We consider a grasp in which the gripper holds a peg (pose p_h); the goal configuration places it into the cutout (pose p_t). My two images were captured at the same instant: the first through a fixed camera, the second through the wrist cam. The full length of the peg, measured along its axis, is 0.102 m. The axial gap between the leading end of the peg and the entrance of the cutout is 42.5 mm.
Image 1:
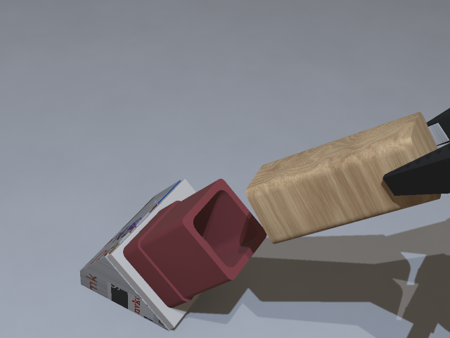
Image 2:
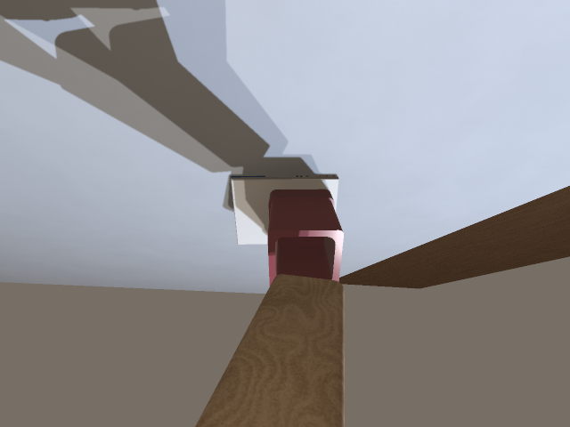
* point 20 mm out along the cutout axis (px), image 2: [306, 280]
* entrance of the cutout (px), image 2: [304, 261]
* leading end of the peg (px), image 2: [306, 309]
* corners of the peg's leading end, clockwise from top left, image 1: [264, 161], [292, 214], [274, 247], [243, 192]
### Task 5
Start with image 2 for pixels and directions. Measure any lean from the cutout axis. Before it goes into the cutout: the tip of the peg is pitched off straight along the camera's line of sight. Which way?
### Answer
Away from the lens
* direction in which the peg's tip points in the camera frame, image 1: [-0.82, 0.28, 0.50]
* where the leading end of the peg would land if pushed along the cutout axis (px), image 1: [226, 225]
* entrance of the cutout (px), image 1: [226, 227]
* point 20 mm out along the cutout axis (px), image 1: [245, 218]
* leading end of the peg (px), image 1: [269, 203]
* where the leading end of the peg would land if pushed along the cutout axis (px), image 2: [302, 263]
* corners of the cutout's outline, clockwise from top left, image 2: [274, 236], [336, 236], [331, 284], [276, 284]
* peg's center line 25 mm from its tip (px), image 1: [304, 192]
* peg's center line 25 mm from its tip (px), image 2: [299, 338]
